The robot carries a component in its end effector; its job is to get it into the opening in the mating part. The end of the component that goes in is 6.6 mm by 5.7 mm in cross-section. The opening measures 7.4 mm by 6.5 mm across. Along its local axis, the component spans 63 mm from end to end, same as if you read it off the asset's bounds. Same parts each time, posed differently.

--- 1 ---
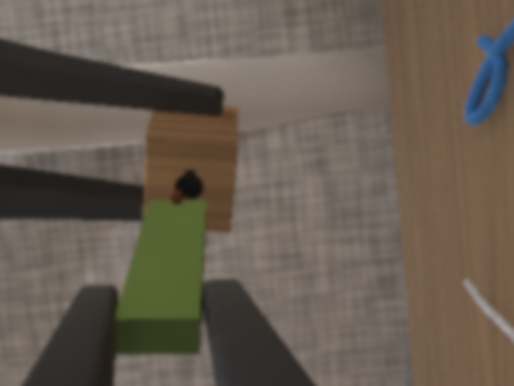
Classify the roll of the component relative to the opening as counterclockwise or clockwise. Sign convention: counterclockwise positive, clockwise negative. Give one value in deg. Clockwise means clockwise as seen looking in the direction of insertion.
5
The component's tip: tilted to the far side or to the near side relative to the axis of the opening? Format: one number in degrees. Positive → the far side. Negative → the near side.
9
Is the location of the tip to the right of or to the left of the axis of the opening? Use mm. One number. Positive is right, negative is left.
-1.7
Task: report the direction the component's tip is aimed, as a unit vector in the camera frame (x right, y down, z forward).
[0.04, -0.37, 0.93]

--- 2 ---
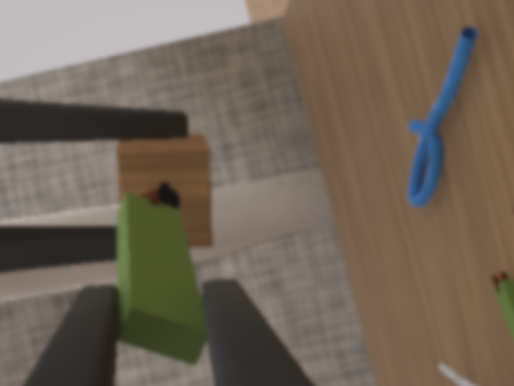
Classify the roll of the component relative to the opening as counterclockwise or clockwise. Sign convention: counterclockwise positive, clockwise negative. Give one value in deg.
-23
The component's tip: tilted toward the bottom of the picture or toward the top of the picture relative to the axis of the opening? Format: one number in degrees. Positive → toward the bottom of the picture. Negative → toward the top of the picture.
-3
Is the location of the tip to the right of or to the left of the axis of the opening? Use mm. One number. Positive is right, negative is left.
-3.9
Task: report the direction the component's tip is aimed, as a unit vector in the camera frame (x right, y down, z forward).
[-0.08, -0.37, 0.92]

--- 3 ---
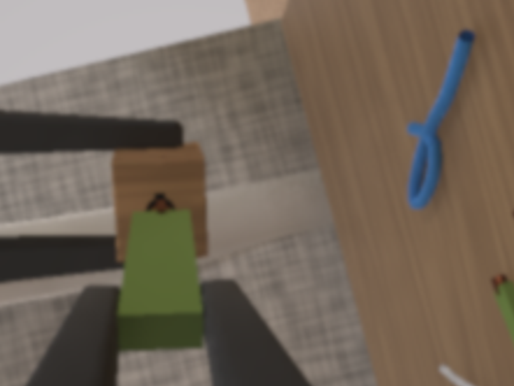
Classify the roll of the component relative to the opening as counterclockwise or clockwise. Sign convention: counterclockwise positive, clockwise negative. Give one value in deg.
0
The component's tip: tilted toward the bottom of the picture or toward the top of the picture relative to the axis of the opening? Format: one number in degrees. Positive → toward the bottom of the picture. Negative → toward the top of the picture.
0
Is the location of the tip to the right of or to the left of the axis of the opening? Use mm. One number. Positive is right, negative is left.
0.2
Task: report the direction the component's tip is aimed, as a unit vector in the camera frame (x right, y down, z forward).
[-0.02, -0.32, 0.95]

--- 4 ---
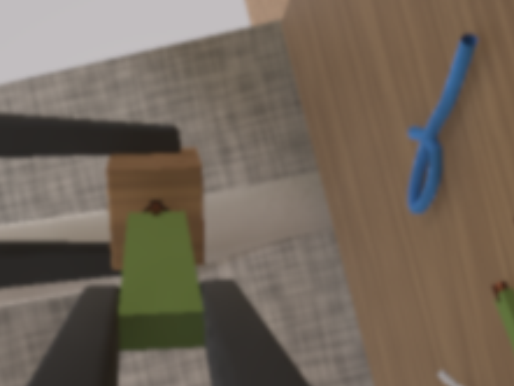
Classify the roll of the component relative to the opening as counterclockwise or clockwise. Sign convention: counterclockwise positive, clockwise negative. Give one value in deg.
0
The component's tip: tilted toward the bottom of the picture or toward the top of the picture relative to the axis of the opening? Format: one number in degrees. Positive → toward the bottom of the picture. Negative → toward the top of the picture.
0
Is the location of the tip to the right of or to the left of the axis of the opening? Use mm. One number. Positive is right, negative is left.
0.0
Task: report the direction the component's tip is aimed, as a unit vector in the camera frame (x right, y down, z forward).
[-0.04, -0.32, 0.95]

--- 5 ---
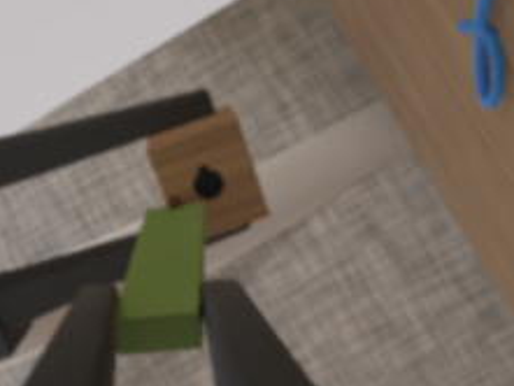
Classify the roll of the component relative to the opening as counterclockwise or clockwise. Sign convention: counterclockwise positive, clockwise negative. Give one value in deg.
-13
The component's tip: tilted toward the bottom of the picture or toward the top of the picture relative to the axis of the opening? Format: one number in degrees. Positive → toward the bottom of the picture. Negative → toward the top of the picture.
-1
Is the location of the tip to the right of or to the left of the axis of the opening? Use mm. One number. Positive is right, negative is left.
-6.6
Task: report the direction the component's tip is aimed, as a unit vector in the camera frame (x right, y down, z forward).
[0.03, -0.35, 0.94]

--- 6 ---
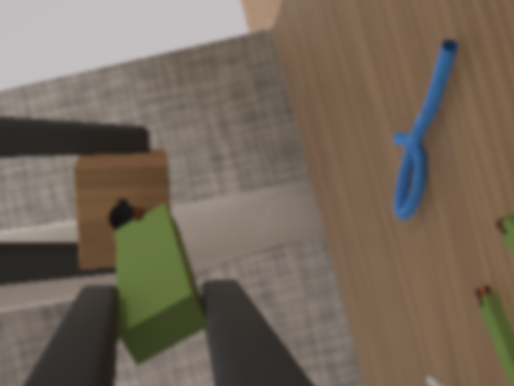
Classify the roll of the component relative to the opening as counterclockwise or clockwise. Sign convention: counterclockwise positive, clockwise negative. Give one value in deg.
27
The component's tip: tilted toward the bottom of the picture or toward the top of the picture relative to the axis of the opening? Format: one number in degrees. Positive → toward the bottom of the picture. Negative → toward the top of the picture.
0
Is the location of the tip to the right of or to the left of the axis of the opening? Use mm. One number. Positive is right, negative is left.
4.7
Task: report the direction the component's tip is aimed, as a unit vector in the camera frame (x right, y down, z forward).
[-0.08, -0.30, 0.95]

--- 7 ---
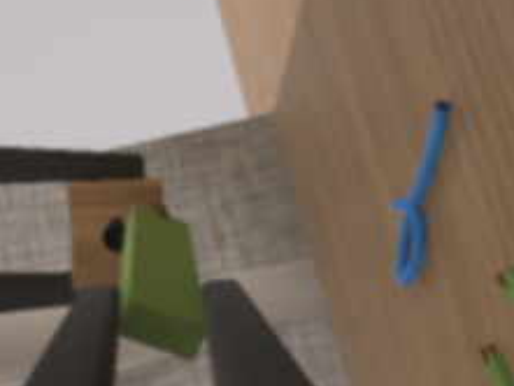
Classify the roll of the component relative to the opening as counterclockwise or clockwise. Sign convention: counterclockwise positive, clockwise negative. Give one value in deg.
-24
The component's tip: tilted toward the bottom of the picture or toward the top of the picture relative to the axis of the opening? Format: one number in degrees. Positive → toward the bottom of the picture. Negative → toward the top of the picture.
-8
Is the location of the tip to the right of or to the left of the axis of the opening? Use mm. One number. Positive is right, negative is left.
8.4
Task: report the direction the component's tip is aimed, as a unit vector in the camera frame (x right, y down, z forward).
[-0.04, -0.32, 0.95]
